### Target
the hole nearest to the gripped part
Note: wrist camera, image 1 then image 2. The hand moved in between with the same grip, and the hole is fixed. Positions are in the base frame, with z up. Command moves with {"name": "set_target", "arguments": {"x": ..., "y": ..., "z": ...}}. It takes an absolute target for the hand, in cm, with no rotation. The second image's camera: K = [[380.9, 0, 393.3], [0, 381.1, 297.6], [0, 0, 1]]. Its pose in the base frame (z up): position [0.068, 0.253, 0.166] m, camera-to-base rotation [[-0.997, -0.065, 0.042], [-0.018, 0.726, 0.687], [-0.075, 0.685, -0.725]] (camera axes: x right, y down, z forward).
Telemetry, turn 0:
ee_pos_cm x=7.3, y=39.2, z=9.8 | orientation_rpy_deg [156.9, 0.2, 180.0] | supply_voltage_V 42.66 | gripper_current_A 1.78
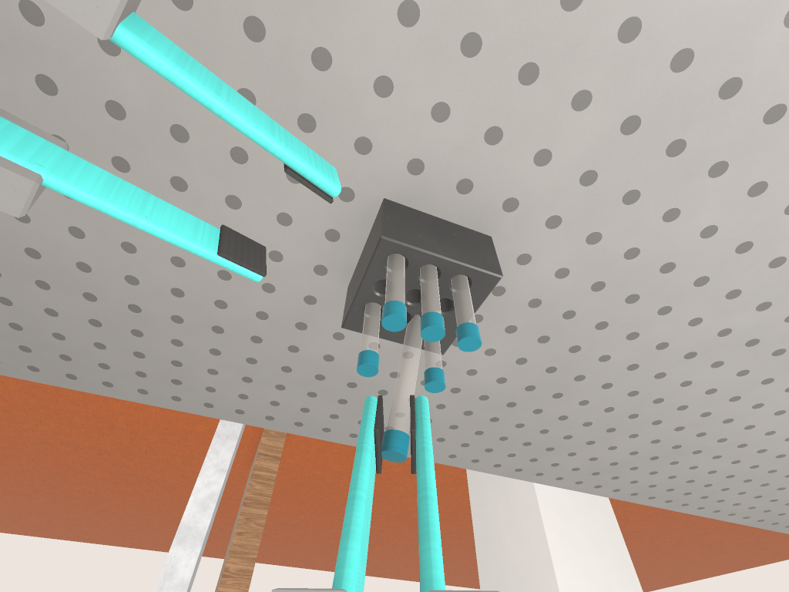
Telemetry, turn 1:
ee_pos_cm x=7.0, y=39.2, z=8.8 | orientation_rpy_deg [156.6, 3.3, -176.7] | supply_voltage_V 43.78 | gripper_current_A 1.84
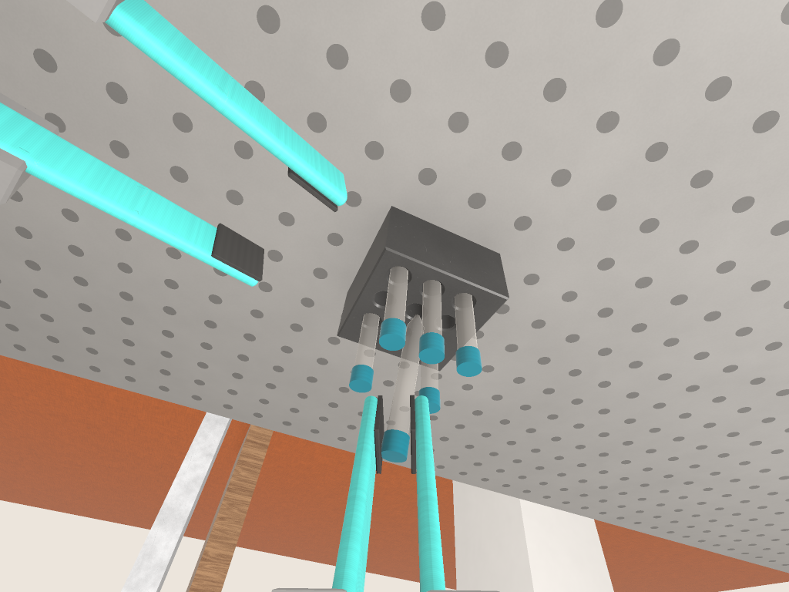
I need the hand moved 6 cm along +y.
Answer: {"name": "set_target", "arguments": {"x": 7.0, "y": 45.2, "z": 8.8}}
